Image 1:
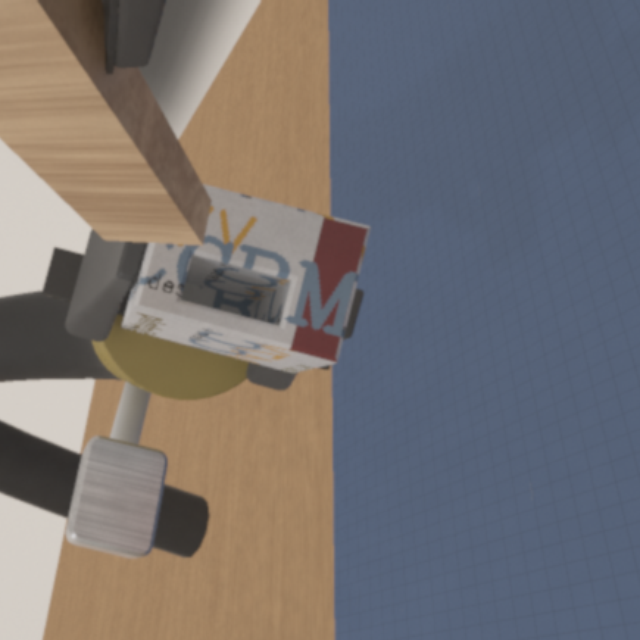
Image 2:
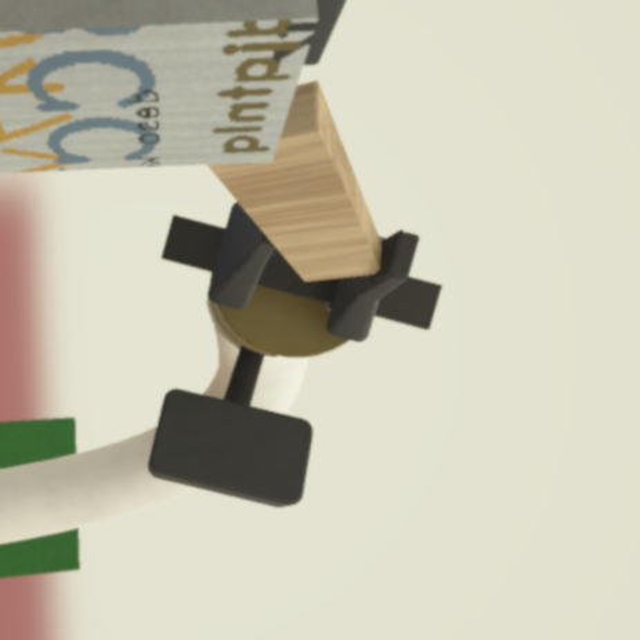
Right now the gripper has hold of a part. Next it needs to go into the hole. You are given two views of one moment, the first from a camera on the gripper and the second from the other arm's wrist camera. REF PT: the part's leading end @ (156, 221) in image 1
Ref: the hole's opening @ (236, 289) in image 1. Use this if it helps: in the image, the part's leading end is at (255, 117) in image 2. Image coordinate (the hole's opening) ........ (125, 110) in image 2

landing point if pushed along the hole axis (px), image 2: (267, 69)
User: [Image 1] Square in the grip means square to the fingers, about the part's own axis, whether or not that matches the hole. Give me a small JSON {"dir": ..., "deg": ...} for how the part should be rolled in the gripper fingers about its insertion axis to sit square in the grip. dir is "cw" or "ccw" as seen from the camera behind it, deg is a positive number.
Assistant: {"dir": "ccw", "deg": 16}
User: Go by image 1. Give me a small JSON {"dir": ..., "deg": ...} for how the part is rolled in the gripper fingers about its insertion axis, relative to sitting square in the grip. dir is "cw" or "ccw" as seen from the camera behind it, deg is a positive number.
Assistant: {"dir": "cw", "deg": 16}
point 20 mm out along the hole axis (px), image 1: (260, 270)
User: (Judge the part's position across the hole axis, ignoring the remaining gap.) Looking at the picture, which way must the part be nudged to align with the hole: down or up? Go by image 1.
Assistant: Down
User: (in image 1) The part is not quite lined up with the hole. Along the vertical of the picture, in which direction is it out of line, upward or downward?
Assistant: Upward
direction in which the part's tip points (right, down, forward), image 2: [-0.44, -0.19, -0.88]
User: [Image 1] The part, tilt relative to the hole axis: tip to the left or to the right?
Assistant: right
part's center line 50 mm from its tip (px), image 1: (65, 105)
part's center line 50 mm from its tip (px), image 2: (315, 216)
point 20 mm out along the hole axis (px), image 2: (132, 170)
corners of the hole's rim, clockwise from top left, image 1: (193, 253), (292, 279), (281, 325), (181, 299)
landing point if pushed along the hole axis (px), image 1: (148, 239)
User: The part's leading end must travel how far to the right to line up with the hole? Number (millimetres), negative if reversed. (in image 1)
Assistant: 21
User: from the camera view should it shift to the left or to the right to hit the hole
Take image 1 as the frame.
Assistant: to the right
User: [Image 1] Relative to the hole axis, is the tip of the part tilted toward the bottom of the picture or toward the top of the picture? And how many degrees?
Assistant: down, 6°
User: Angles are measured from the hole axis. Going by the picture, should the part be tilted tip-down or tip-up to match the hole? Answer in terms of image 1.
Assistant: tip-up
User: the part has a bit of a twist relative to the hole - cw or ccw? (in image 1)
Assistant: ccw
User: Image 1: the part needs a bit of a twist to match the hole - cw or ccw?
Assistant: cw
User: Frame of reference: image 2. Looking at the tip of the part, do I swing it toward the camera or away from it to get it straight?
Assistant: Away
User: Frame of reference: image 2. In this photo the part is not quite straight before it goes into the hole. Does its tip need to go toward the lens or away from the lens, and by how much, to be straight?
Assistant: Away from the lens, 3°
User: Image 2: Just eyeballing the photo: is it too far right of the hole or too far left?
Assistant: It's too far right.
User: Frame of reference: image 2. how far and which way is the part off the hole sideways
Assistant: 22 mm right
